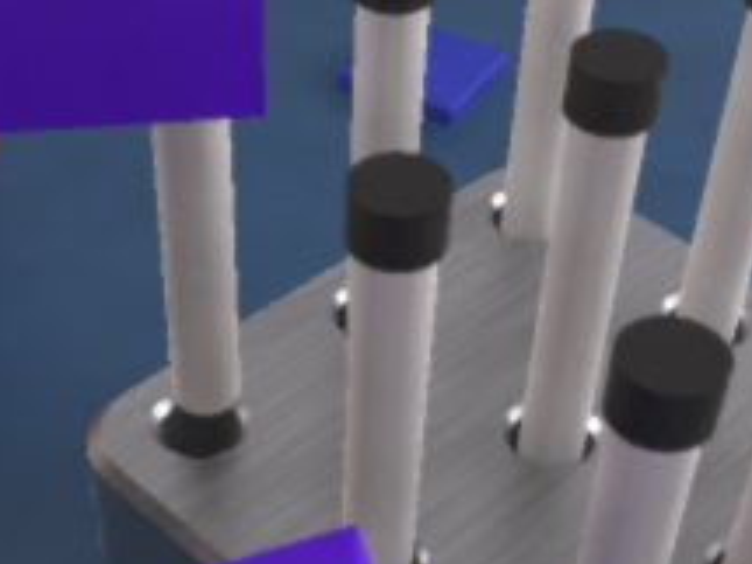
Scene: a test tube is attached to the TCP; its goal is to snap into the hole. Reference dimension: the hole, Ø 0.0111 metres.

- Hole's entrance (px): x=199, y=423
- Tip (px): x=206, y=394
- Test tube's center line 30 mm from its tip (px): x=194, y=196
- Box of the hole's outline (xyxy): [157, 394, 242, 453]
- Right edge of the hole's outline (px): x=242, y=420
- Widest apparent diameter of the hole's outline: 85 px
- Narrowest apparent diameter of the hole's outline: 59 px
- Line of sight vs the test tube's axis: 49°
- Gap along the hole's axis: 5 mm
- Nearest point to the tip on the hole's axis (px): x=198, y=395
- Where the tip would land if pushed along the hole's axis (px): x=208, y=423
